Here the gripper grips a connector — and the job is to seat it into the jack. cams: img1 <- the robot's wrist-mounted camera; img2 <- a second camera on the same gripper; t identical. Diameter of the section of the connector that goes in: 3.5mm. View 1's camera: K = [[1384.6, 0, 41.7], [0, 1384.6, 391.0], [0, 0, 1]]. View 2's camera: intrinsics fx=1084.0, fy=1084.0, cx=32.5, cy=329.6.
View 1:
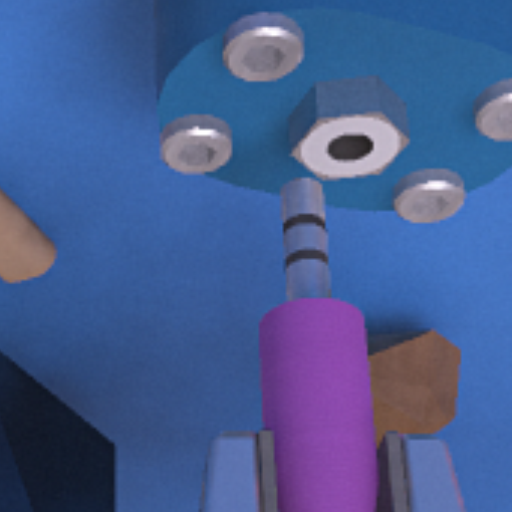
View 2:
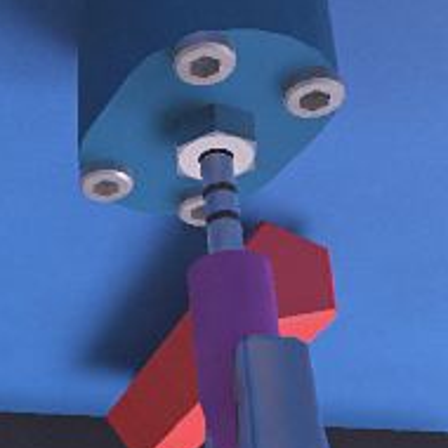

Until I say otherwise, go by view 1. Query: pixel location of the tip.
(301, 186)
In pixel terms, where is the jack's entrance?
(350, 147)
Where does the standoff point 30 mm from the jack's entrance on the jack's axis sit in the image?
(382, 468)
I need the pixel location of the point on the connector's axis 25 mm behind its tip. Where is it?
(319, 448)
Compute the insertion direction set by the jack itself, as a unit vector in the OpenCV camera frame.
[0.02, -0.89, 0.46]
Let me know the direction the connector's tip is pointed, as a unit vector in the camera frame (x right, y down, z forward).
[0.04, -0.87, 0.49]
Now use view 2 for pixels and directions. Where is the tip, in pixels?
(215, 159)
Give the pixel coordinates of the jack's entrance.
(215, 158)
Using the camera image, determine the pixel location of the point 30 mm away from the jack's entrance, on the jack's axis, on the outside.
(233, 404)
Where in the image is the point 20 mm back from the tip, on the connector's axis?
(234, 323)
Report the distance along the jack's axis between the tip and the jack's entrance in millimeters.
3 mm
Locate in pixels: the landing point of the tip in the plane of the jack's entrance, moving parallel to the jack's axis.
(214, 134)
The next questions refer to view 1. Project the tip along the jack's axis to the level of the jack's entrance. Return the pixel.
(298, 154)
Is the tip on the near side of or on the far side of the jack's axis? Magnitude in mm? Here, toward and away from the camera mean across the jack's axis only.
0 mm
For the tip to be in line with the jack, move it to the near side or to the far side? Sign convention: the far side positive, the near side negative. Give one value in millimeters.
0
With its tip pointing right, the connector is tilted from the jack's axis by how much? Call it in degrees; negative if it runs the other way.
0.4
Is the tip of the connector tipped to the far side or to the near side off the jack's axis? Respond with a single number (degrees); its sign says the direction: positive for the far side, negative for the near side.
2.1
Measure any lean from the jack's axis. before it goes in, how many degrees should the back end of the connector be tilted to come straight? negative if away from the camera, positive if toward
-2.1°
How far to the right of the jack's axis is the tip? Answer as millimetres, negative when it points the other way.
-4
